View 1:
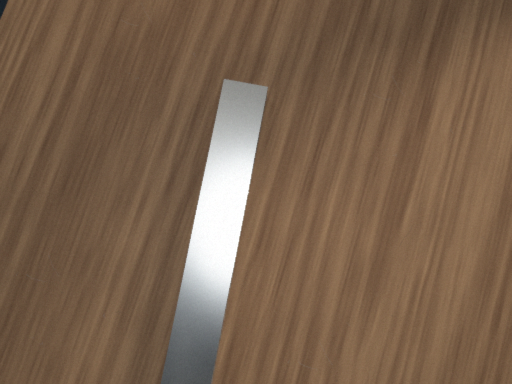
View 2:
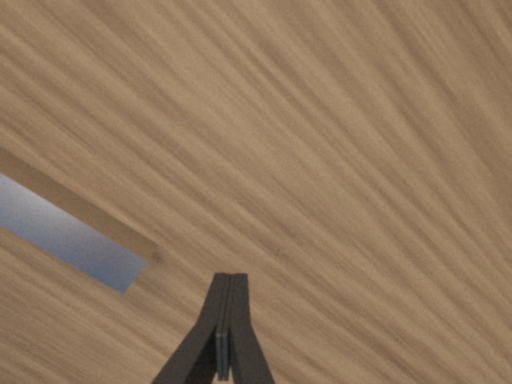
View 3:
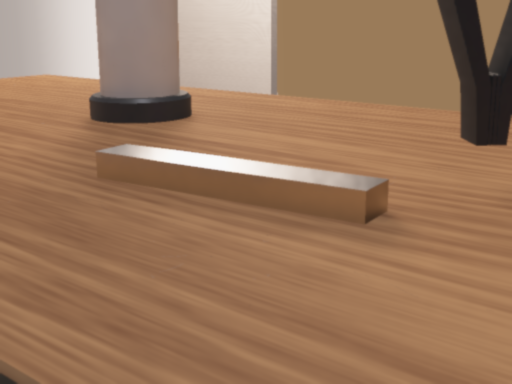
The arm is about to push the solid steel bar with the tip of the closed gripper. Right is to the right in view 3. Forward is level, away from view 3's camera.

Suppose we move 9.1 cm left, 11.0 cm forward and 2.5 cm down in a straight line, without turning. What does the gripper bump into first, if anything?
Nothing
